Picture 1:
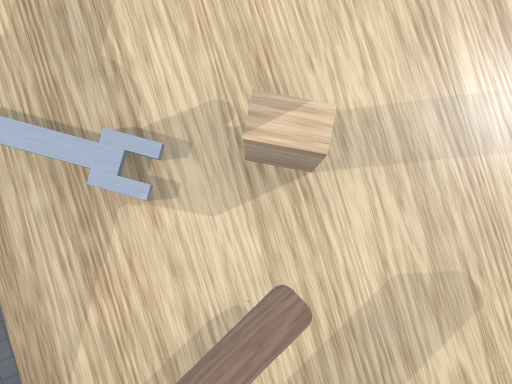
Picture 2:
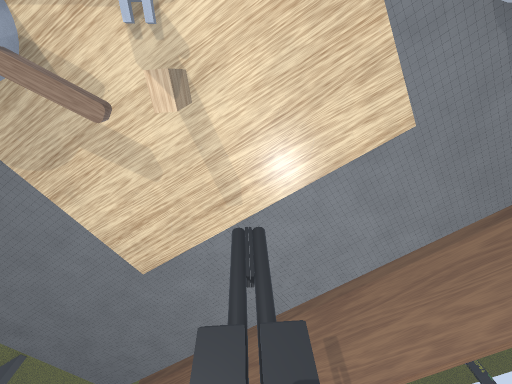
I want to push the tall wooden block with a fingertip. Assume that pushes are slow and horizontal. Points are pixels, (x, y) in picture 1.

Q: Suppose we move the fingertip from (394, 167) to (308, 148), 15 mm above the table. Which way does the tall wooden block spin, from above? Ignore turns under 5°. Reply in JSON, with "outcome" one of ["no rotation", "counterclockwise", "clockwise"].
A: {"outcome": "no rotation"}
